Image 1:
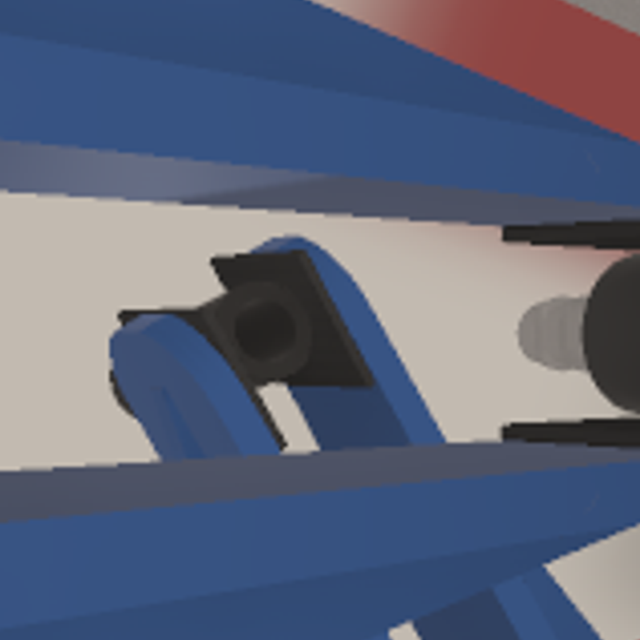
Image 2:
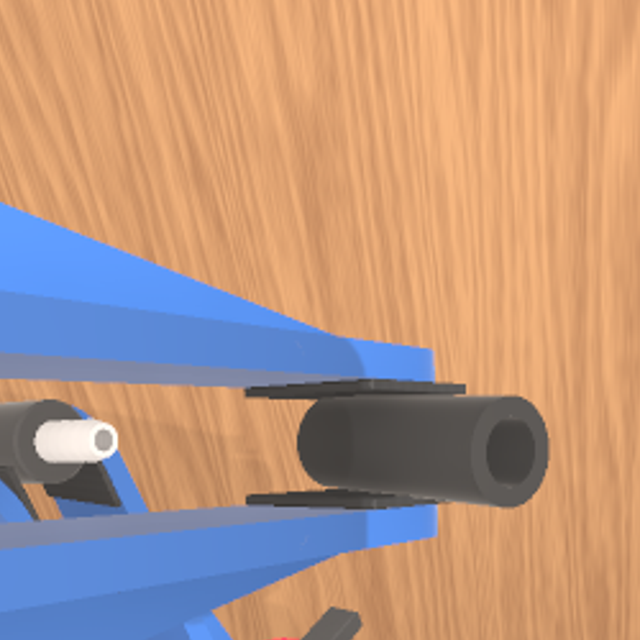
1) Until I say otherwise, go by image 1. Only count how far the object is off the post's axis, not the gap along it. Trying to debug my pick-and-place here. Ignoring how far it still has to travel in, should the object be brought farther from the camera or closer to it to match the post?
Farther
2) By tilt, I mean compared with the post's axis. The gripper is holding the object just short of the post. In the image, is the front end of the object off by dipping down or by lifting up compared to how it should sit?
up
